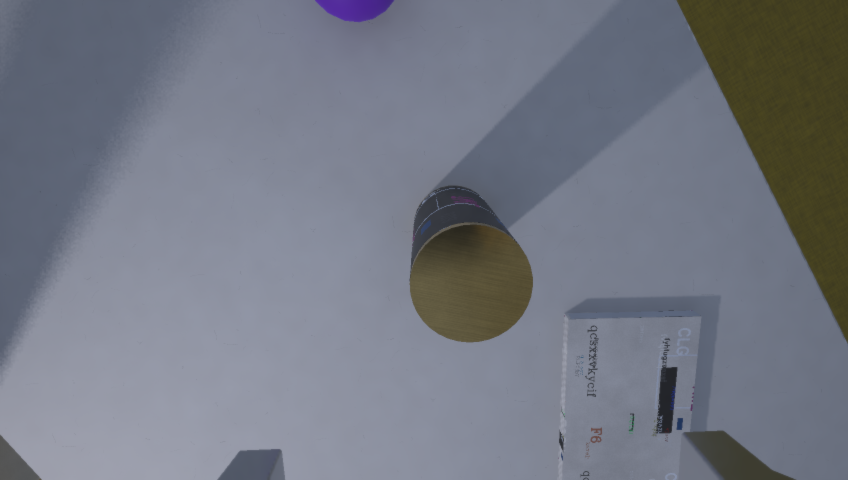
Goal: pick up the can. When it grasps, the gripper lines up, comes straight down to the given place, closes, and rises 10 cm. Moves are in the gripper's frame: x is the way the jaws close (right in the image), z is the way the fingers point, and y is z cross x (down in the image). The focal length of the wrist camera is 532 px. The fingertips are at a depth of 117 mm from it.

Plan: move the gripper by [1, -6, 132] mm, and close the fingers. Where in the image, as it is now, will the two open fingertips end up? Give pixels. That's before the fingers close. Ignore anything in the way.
[358, 278] and [547, 270]

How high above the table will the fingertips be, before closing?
117 mm

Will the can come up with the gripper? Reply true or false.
true

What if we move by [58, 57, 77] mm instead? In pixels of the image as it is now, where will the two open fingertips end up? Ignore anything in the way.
[500, 469] and [726, 460]

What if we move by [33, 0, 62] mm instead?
[429, 351] and [689, 340]

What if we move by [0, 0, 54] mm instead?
[327, 367] and [599, 355]
